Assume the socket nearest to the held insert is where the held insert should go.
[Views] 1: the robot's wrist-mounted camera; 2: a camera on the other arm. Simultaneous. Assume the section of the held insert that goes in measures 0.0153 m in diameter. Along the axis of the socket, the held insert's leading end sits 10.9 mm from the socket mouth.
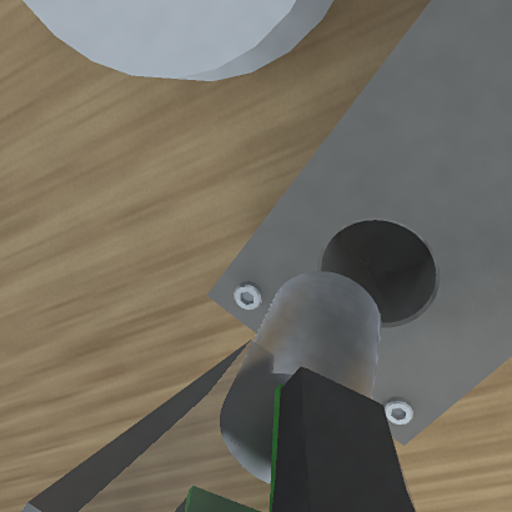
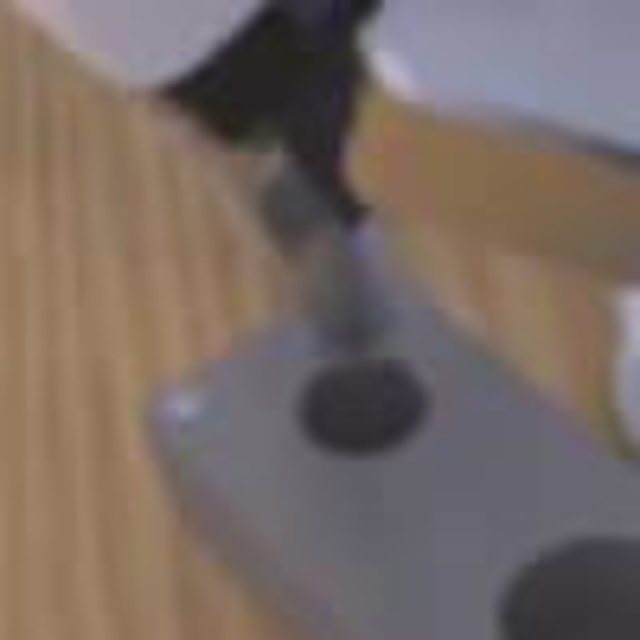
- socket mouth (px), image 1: (376, 274)
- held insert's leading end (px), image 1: (325, 318)
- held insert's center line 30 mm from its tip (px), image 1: (271, 500)
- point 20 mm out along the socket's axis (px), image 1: (359, 349)
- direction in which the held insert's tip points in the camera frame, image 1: [0.22, -0.37, 0.90]
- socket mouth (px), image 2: (364, 404)
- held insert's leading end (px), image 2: (351, 315)
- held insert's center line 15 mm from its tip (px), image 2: (328, 235)
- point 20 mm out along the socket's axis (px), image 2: (339, 299)
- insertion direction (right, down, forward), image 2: [0.02, 0.71, 0.71]
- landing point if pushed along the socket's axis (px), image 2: (364, 371)
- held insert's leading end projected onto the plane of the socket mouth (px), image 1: (338, 282)
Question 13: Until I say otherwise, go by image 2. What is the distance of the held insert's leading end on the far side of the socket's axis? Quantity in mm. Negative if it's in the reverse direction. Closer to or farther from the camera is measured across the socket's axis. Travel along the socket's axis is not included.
6.0
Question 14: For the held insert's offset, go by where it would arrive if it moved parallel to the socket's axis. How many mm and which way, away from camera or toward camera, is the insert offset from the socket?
6.0 mm away from the camera.
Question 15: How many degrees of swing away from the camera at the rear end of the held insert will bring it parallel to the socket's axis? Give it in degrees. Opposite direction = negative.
1
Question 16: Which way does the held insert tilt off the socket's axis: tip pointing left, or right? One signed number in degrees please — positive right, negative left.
2
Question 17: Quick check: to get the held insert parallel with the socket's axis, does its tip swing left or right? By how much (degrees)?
left, 2°
